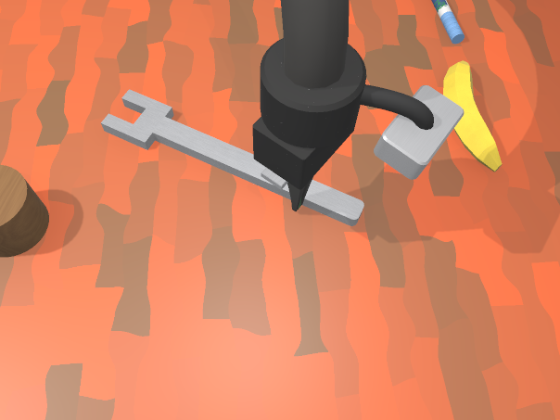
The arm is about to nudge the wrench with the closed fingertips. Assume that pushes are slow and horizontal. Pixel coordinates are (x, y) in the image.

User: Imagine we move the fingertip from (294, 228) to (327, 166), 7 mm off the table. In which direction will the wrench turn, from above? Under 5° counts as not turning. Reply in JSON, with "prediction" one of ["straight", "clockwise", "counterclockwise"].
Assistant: {"prediction": "counterclockwise"}
